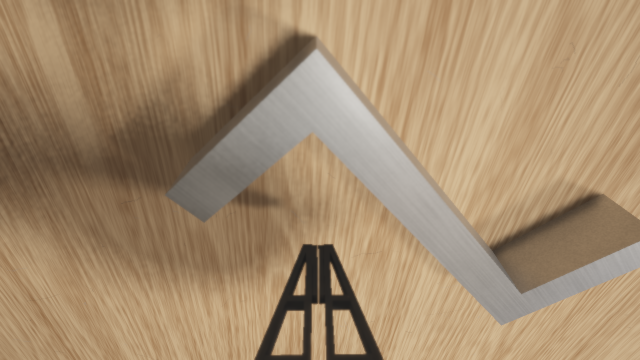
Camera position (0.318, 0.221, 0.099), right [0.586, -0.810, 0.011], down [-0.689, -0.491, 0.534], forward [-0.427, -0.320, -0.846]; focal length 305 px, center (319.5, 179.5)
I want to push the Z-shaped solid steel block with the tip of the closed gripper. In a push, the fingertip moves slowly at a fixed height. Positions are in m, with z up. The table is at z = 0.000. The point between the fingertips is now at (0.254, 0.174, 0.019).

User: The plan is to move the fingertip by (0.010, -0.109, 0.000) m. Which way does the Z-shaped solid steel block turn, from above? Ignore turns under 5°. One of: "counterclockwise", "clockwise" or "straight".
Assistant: straight

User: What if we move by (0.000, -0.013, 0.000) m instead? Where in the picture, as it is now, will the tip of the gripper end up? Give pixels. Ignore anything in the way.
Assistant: (347, 263)

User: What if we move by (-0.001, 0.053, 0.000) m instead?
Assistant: (176, 177)

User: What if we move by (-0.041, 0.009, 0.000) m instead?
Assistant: (241, 299)
